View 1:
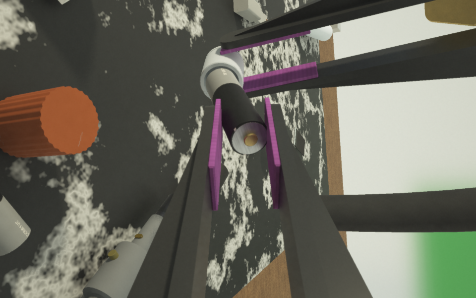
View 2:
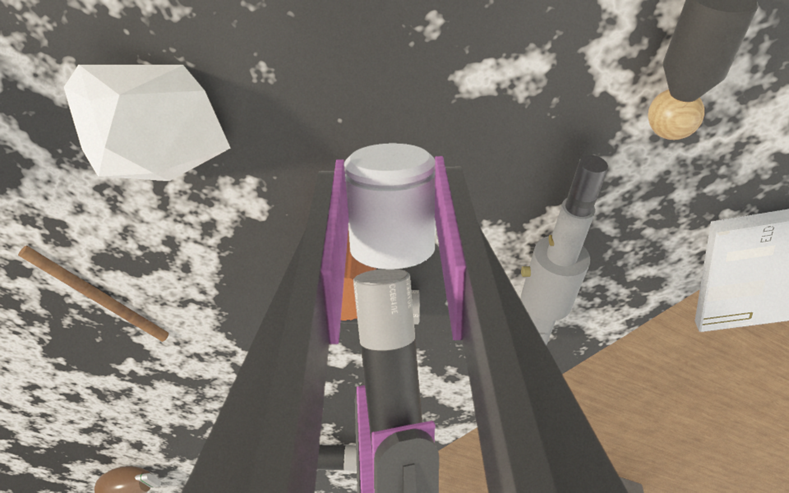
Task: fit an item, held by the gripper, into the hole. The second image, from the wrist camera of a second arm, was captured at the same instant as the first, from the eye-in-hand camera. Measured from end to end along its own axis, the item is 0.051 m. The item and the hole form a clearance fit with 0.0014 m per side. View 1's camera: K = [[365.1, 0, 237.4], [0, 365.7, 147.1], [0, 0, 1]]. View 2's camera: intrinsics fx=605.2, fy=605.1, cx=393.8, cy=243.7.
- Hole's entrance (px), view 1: [221, 82]
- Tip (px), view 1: [220, 83]
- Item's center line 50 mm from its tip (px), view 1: [250, 138]
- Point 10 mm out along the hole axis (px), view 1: [220, 92]
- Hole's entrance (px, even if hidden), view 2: [392, 248]
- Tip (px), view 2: [381, 275]
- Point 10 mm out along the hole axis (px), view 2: [393, 282]
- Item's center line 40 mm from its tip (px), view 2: [395, 419]
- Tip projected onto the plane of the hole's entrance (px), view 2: [380, 250]
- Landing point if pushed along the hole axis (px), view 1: [221, 76]
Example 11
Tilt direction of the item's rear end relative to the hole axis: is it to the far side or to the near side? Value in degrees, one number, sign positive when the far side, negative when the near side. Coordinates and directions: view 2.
-15
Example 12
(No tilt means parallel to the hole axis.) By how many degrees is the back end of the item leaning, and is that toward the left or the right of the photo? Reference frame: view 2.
3°, toward the right.
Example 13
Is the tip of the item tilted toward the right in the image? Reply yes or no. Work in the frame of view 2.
no
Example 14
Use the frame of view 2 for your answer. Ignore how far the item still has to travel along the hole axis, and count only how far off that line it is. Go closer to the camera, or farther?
Farther.
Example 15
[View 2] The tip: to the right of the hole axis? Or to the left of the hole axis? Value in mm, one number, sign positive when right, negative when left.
-3
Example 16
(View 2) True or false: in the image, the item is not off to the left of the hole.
False
